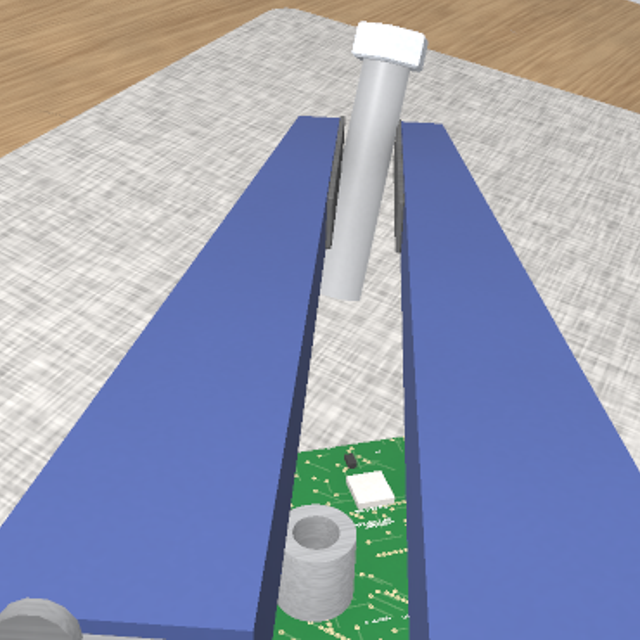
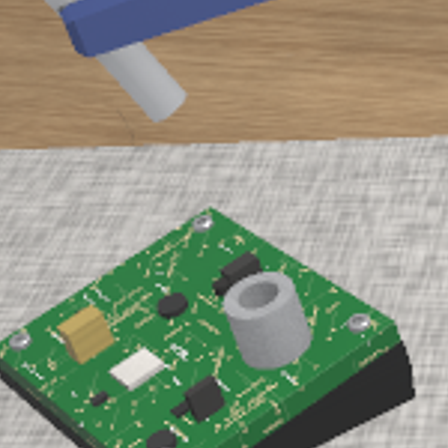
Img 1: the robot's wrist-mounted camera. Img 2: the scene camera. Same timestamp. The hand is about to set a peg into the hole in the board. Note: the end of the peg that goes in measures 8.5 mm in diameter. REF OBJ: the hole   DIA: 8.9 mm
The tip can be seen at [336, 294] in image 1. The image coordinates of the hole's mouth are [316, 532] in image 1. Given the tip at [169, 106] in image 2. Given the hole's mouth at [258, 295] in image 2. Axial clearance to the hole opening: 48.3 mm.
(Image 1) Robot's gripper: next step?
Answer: Tilt the peg's back end 9.7 degrees to the left and 19.2 degrees toward the viewer, pivoting on its tip. Shift the peg 1.7 mm to the left and 3.4 mm toward the viewer. Then push it straight in.
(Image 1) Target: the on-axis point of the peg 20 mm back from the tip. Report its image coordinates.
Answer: [360, 183]
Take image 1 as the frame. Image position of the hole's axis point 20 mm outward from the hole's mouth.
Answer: [320, 442]
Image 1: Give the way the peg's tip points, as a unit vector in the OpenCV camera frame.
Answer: [-0.21, 0.98, -0.02]
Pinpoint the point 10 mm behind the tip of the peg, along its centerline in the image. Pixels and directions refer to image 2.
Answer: [136, 70]
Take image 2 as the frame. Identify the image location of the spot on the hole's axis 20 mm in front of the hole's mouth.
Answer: [229, 218]
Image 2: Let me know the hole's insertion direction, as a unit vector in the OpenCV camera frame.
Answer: [0.25, 0.82, 0.51]
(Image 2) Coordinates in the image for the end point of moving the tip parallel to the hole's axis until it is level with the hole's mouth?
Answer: [241, 297]
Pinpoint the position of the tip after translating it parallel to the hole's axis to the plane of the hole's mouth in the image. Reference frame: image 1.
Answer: [325, 520]
